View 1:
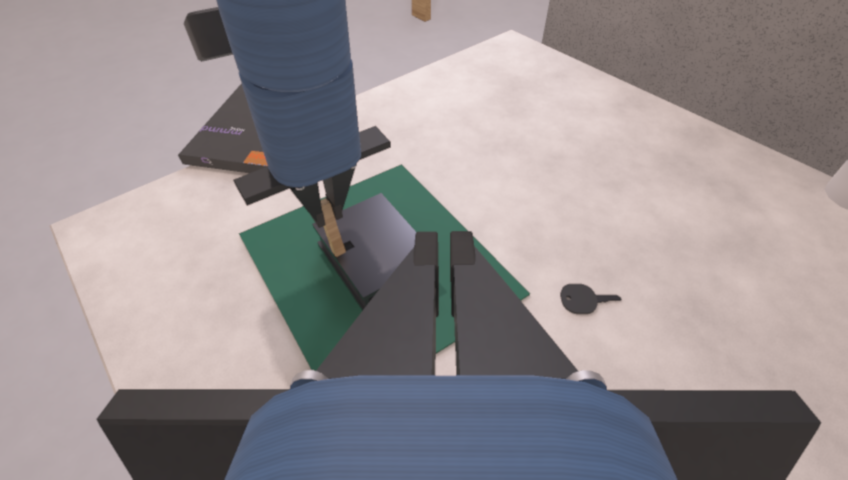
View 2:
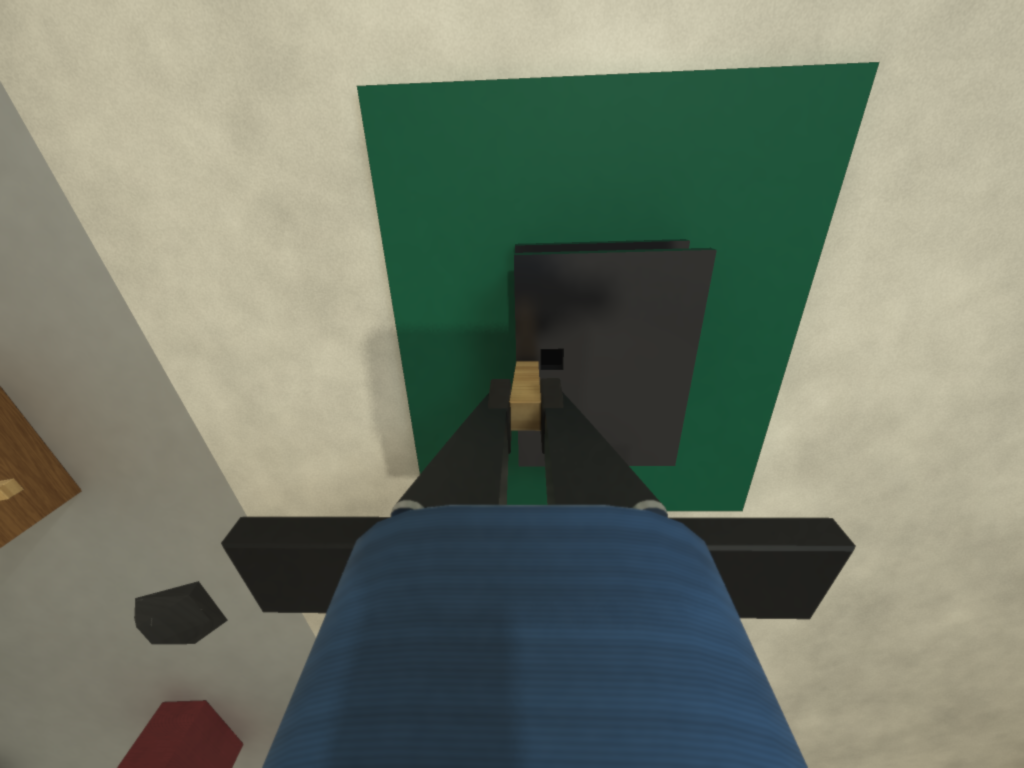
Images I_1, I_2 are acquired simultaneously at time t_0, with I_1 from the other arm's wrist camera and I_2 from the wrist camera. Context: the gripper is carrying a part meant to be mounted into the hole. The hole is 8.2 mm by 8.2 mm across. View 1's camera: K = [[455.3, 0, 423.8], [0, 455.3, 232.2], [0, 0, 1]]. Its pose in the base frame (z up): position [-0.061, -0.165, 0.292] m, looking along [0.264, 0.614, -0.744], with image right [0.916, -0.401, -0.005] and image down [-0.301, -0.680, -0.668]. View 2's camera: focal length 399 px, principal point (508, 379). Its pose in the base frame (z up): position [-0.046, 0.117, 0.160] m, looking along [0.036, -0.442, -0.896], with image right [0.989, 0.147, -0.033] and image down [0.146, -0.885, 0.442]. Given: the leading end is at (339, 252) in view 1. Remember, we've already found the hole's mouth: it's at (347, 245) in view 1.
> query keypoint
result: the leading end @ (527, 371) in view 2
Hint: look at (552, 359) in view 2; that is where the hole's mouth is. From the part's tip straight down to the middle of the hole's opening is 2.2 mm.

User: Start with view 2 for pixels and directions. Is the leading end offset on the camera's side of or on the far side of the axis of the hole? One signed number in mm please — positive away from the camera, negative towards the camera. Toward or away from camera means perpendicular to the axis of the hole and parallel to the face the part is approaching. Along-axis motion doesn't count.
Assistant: 3
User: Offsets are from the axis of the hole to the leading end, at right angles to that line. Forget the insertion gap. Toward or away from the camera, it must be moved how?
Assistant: Toward the camera
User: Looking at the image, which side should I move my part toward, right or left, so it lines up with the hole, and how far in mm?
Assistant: Right, 9 mm
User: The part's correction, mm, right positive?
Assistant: 9 mm
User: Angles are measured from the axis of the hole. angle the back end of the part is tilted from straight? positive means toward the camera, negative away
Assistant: +11°
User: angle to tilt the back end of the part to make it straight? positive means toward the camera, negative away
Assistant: -11°
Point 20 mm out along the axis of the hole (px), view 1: (344, 227)
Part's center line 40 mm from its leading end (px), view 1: (324, 209)
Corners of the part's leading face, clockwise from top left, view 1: (332, 251), (341, 247), (345, 252), (336, 257)
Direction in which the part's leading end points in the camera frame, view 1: [0.13, 0.76, 0.63]
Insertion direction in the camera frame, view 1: [0.01, 0.67, 0.74]
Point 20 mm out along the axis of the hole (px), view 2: (556, 385)
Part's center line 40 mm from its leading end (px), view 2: (525, 409)
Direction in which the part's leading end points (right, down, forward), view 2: [0.06, -0.26, 0.96]
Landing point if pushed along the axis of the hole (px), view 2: (527, 369)
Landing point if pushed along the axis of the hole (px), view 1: (339, 254)
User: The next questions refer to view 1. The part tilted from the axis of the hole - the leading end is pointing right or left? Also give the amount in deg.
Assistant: Right, 5 degrees
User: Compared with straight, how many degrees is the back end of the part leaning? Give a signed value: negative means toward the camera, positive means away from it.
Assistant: +10°
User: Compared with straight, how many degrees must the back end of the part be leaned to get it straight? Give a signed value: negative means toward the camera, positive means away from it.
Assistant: -10°
